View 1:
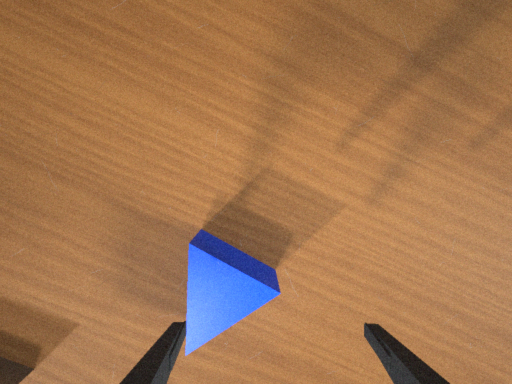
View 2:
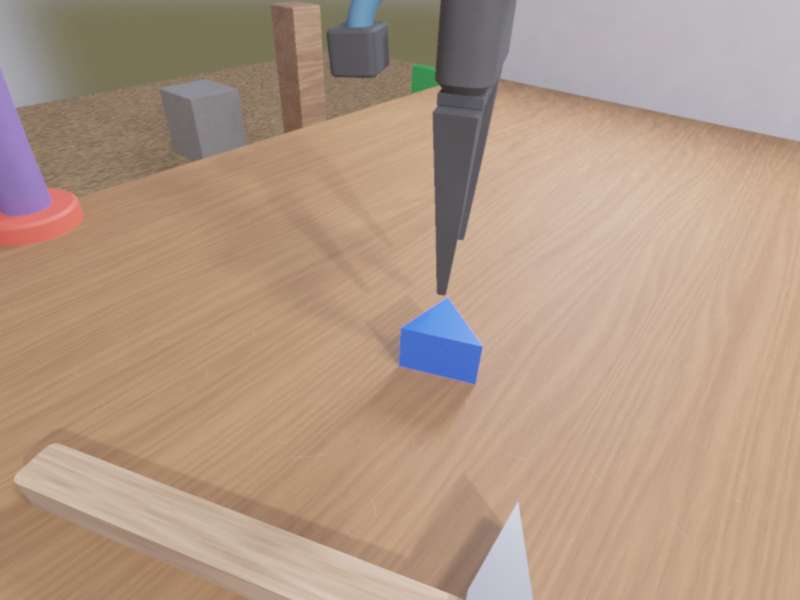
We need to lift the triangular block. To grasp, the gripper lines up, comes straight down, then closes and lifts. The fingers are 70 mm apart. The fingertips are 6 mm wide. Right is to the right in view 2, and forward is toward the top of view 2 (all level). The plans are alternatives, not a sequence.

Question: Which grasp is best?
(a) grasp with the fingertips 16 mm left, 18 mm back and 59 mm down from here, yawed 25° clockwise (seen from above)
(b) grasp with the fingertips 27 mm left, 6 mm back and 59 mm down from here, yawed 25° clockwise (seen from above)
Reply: (a)
